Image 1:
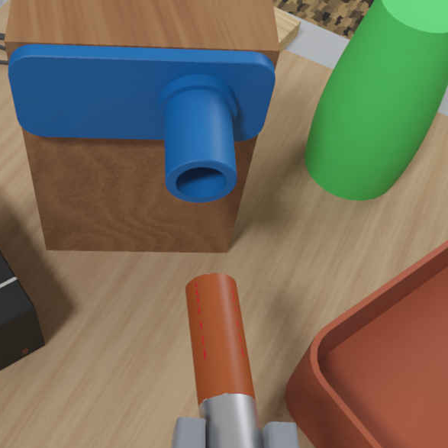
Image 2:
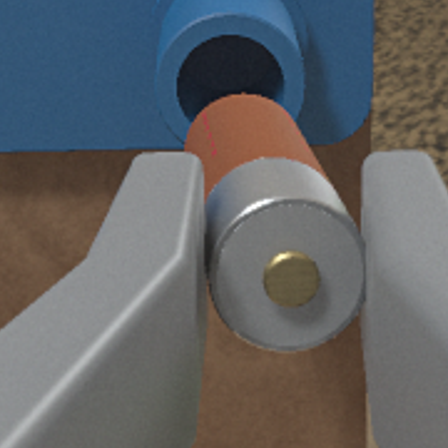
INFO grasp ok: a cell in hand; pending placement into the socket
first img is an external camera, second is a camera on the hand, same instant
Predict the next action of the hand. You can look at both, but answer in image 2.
Tilt the cell's rear end 3° left and 5° down in the image, pivoting on its tip. Shift the cell 1 mm left and 2 mm down in the image. Then push it straight in.
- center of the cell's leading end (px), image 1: [210, 286]
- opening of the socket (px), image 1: [201, 182]
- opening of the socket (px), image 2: [230, 87]
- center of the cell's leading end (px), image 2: [243, 151]
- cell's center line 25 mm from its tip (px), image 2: [263, 204]
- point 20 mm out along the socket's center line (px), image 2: [233, 127]
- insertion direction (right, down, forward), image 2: [-0.06, -0.35, 0.94]
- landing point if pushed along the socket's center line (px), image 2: [236, 74]
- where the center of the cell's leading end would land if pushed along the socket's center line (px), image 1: [204, 179]
